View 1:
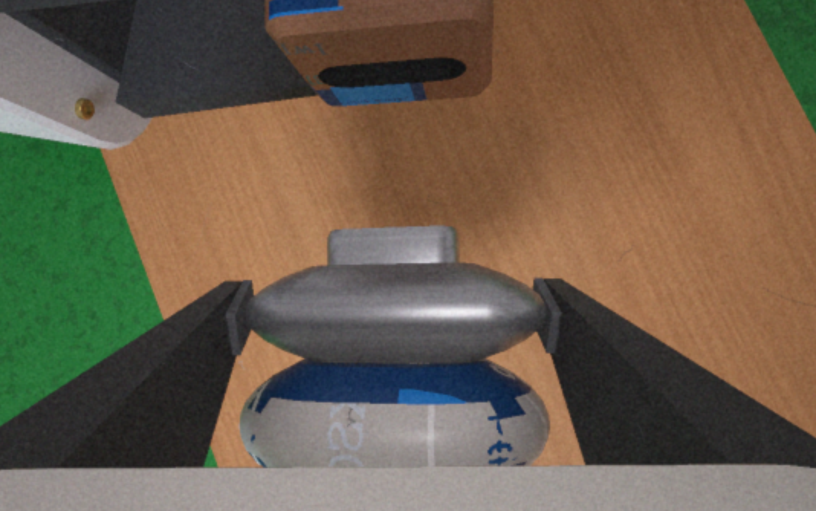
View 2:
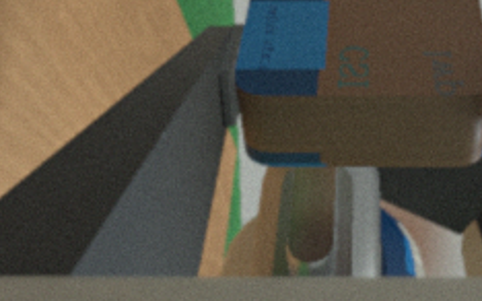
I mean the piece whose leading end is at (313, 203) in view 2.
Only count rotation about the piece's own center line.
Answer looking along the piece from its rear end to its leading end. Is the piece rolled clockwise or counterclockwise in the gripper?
Counterclockwise
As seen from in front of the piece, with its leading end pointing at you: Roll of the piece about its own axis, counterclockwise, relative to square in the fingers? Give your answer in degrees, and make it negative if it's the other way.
-9
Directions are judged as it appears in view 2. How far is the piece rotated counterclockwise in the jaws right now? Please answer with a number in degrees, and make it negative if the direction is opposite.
-9
